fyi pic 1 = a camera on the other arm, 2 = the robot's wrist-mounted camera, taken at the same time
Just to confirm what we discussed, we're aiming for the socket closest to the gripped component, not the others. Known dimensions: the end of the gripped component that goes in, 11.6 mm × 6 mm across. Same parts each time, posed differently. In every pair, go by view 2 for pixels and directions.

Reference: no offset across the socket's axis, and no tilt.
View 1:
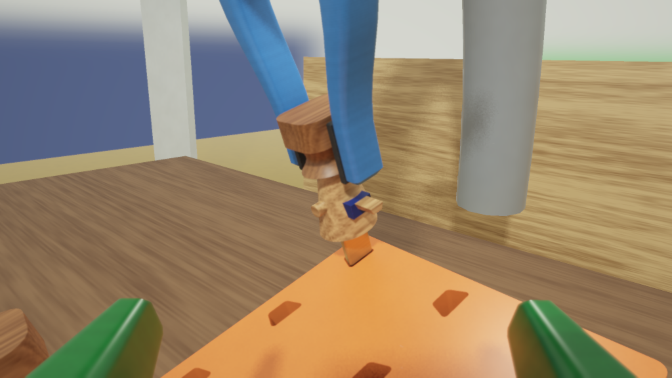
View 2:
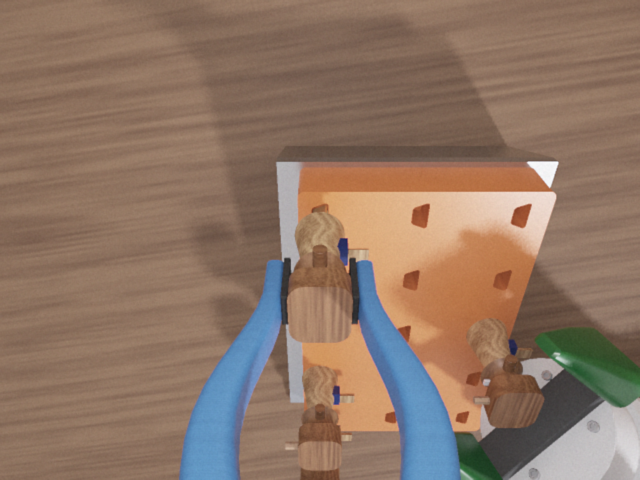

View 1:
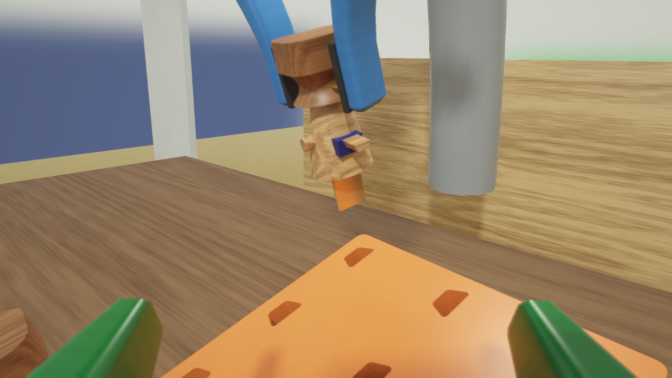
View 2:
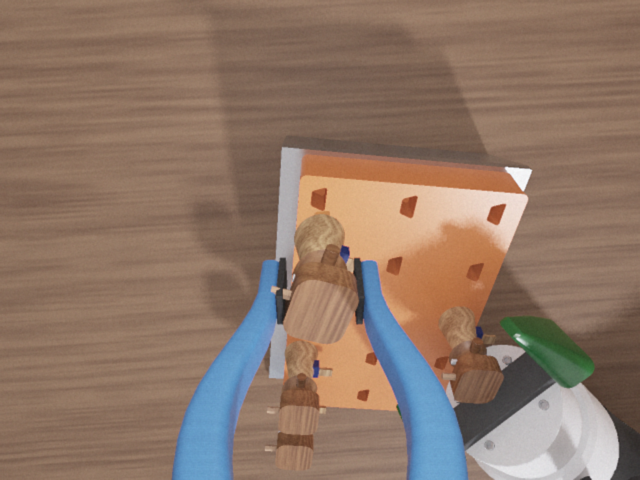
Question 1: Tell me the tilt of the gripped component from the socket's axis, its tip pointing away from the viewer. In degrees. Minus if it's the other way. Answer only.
3
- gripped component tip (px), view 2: (319, 220)

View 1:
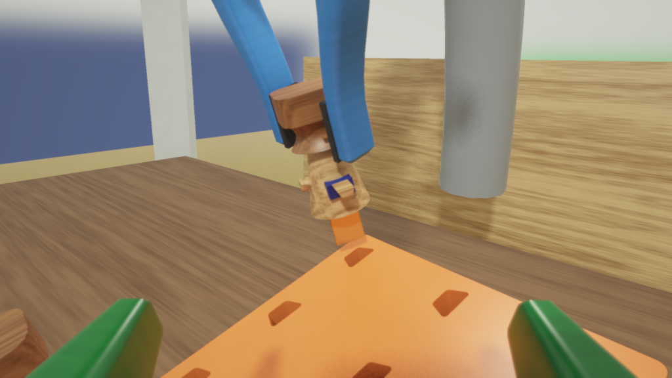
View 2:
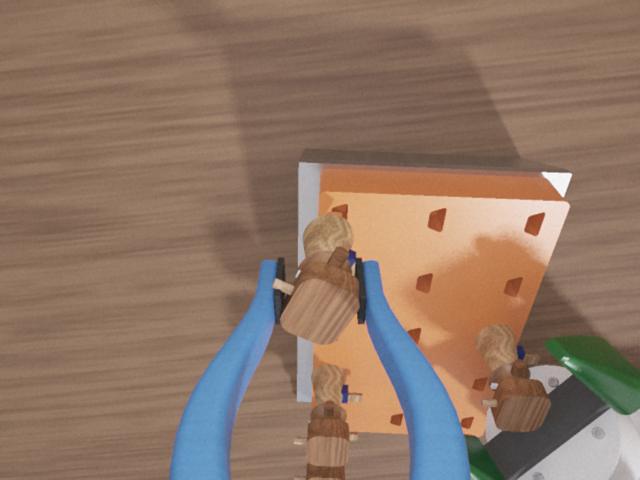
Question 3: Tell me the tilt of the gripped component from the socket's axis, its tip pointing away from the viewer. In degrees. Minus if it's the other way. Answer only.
2
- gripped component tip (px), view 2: (330, 220)

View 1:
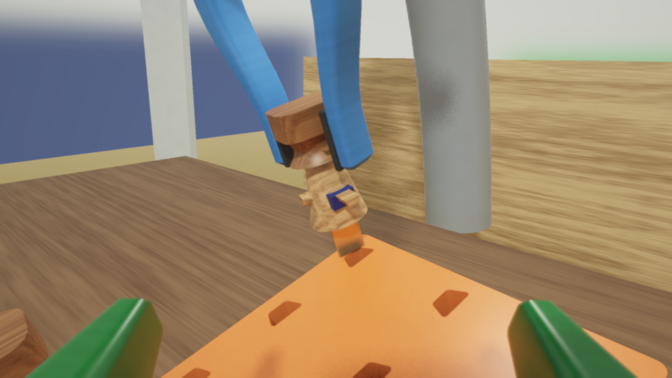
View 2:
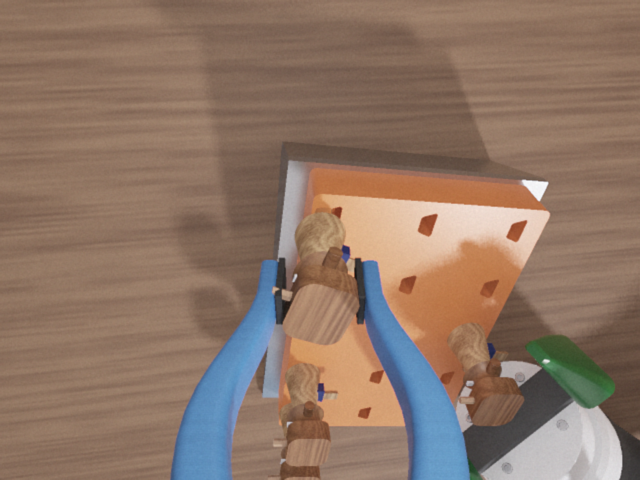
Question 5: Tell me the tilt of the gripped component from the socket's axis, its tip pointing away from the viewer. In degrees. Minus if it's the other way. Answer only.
2
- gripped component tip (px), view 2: (320, 216)

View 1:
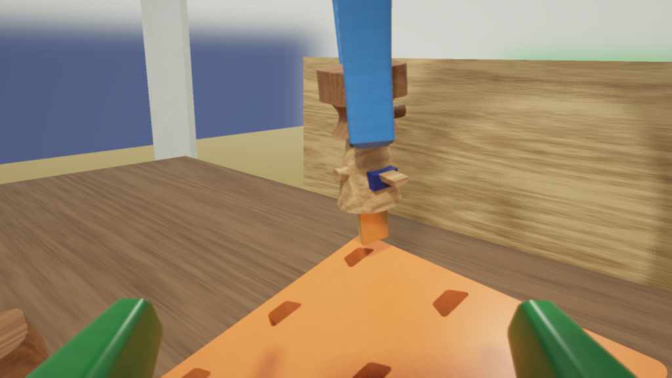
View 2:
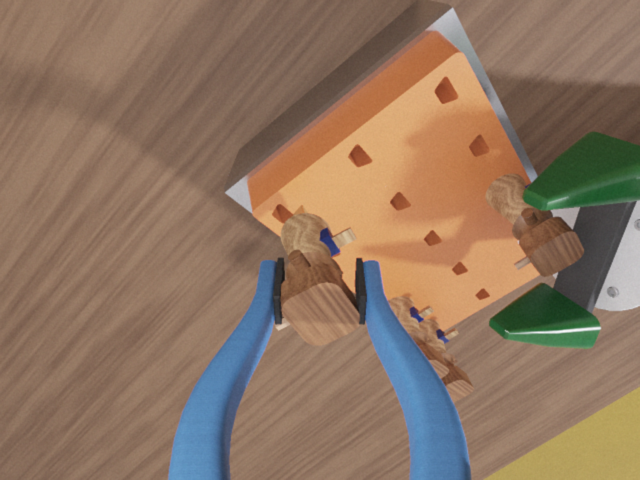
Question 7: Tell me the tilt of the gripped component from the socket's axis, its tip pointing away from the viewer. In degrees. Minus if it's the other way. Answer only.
10
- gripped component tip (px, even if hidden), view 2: (302, 216)

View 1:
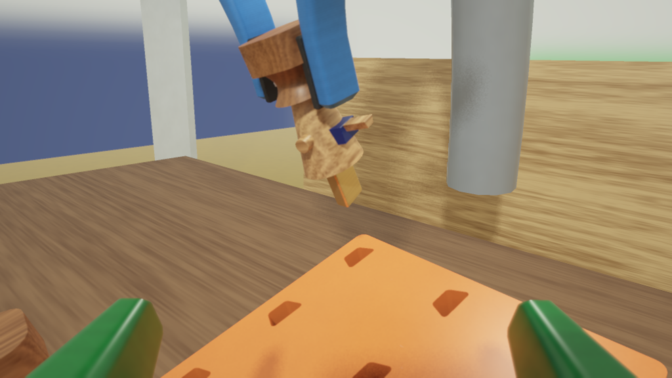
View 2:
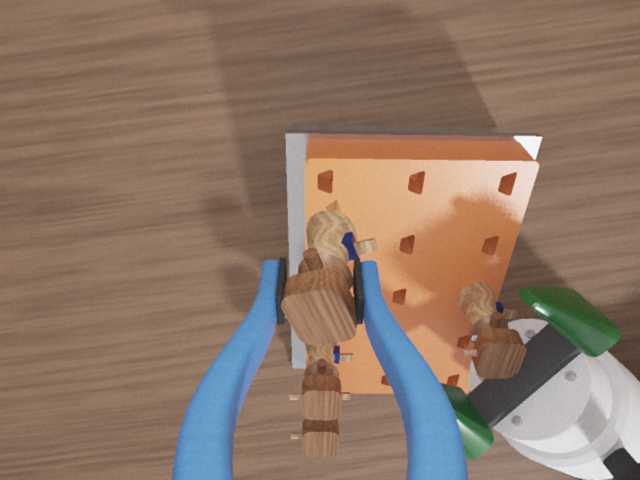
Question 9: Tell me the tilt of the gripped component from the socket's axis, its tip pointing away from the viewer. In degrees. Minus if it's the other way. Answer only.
-4
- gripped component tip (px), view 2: (334, 211)
